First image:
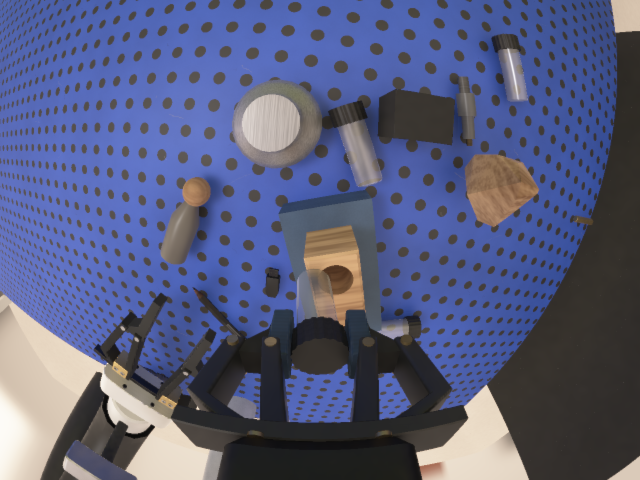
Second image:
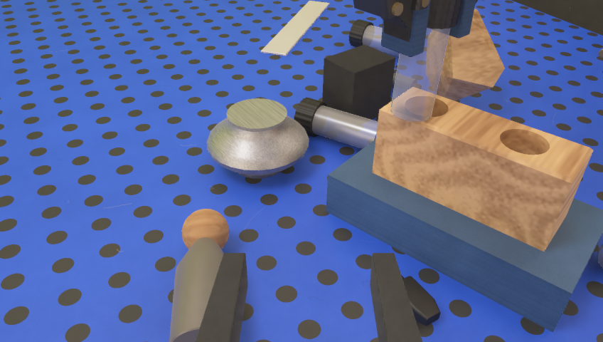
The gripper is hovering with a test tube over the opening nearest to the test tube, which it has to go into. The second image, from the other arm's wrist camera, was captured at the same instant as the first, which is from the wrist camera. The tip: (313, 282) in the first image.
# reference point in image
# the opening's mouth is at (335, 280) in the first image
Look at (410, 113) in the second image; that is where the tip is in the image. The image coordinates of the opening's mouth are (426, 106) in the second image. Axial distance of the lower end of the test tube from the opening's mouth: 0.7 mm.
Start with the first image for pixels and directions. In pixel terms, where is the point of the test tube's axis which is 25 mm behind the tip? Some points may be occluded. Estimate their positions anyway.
(316, 309)

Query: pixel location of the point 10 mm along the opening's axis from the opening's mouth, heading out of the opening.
(336, 290)

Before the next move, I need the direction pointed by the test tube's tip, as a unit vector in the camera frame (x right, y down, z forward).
[-0.07, -0.40, 0.91]

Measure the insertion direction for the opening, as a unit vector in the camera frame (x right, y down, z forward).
[0.00, -0.41, 0.91]

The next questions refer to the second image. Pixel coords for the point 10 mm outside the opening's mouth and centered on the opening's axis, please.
(429, 87)

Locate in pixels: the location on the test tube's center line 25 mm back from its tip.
(420, 62)

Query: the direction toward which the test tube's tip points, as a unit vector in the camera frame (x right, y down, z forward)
[-0.06, 0.84, 0.54]

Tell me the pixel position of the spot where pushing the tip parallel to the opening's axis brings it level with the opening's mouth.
(410, 115)

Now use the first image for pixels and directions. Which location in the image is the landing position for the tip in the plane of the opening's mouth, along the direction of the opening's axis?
(313, 281)

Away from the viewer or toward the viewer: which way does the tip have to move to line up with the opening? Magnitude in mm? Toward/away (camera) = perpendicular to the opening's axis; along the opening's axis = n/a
Toward, 0.2 mm

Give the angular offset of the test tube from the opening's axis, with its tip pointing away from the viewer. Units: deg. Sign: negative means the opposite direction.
1

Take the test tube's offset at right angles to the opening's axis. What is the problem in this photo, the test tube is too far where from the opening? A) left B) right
A

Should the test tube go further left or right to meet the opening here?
right

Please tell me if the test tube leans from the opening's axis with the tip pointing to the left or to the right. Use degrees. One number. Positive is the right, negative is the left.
-4

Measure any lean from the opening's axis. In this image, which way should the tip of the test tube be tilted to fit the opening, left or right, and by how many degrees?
Right, 4 degrees

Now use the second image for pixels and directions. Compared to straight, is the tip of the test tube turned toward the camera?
Yes

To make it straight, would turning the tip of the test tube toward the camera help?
No

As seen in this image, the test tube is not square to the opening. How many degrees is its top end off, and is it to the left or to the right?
2 degrees, to the right

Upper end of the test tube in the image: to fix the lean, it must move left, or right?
left
